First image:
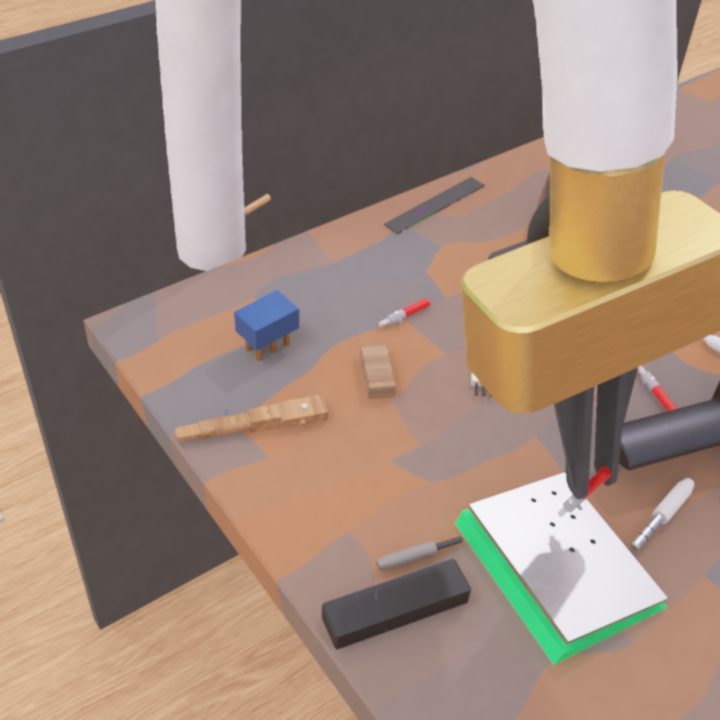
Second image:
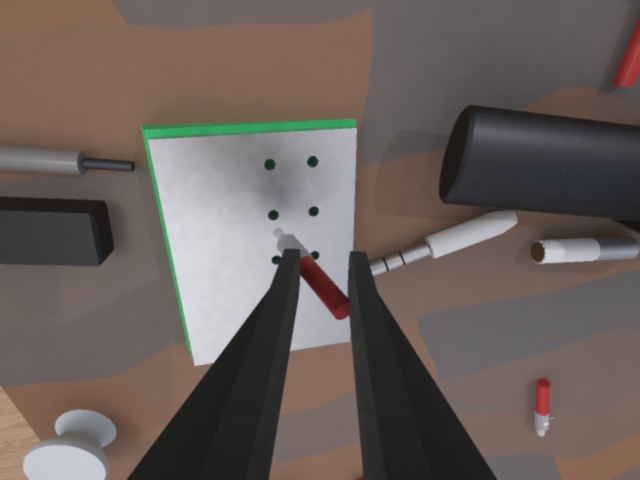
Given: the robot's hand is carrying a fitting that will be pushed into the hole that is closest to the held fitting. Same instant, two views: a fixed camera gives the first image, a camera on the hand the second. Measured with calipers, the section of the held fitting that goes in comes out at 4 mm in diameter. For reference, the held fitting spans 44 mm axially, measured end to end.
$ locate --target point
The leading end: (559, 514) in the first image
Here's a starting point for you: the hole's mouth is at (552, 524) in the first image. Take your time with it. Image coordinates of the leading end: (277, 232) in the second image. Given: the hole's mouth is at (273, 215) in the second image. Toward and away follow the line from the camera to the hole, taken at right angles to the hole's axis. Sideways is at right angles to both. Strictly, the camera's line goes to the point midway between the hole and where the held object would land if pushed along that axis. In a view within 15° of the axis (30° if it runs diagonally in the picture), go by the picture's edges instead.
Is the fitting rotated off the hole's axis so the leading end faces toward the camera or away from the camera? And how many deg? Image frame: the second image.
toward, 13.3°
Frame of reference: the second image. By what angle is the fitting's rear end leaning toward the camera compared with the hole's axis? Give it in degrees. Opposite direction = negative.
-13.3
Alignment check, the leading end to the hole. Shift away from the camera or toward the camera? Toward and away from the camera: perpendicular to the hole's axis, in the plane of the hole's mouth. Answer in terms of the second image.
toward
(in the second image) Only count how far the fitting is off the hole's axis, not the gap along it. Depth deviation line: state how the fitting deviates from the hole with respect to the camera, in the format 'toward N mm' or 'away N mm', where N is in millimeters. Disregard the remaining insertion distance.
away 2 mm
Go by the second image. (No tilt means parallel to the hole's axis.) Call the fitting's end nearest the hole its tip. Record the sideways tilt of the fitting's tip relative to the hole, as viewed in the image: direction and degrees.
Left, 15.4°
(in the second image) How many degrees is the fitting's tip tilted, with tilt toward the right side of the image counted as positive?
-15.4°
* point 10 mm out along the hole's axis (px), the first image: (557, 513)
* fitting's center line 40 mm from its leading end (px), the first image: (602, 475)
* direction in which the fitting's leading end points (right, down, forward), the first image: [-0.49, 0.65, 0.58]
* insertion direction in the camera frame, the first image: [-0.16, 0.74, 0.66]
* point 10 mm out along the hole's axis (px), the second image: (276, 225)
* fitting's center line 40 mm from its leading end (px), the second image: (336, 301)
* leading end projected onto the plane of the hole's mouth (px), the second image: (273, 220)
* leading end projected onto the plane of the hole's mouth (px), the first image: (554, 526)
